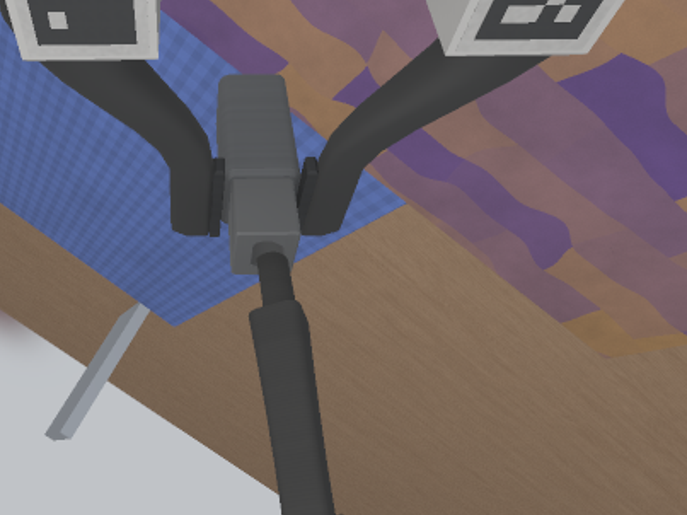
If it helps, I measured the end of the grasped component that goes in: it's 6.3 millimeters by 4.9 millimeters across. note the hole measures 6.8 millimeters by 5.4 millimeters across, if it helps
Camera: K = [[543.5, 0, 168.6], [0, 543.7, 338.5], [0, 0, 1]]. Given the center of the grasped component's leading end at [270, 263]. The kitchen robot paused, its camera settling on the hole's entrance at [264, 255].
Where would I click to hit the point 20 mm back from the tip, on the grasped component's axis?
[285, 359]

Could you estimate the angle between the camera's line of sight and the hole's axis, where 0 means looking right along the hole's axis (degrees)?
49

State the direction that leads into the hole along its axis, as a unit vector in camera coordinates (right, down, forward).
[0.02, -0.84, 0.54]

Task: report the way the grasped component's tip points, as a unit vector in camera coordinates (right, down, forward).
[-0.01, -0.83, 0.56]

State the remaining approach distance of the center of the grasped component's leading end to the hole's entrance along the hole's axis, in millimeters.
1 mm

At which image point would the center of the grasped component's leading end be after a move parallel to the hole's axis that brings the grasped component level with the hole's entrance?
[269, 258]

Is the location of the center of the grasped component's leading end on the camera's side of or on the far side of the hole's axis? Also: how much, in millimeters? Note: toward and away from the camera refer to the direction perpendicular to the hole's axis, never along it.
1 mm to the far side

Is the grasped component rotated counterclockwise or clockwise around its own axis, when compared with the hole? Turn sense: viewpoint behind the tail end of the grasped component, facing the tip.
Counterclockwise

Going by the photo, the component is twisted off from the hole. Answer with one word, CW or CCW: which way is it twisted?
CCW

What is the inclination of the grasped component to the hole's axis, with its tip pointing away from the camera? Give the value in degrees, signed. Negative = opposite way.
1

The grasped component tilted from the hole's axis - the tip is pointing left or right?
Left

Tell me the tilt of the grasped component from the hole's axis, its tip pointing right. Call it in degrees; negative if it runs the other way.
-2
